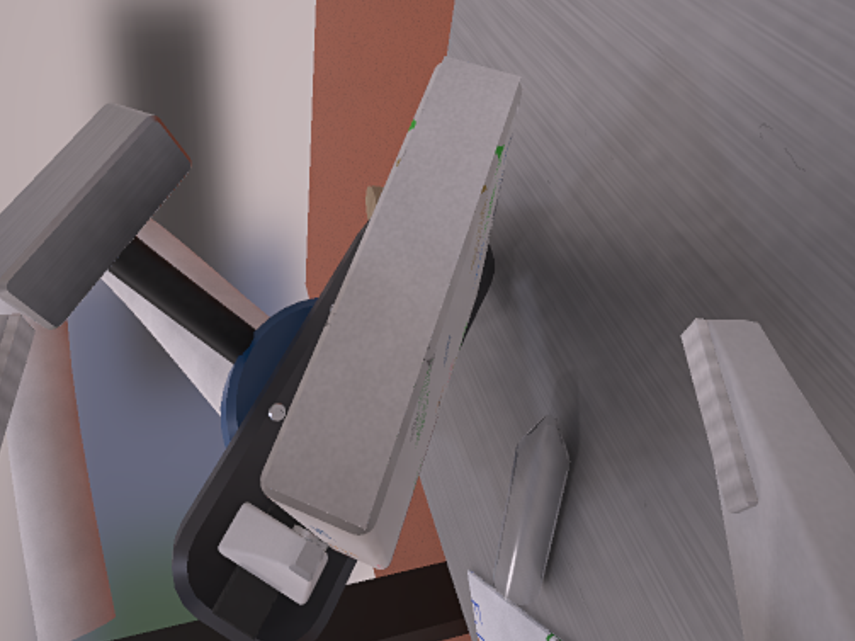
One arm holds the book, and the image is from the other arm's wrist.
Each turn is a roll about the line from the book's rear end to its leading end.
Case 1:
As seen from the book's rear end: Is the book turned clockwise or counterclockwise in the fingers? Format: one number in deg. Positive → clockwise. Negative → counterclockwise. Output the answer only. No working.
8
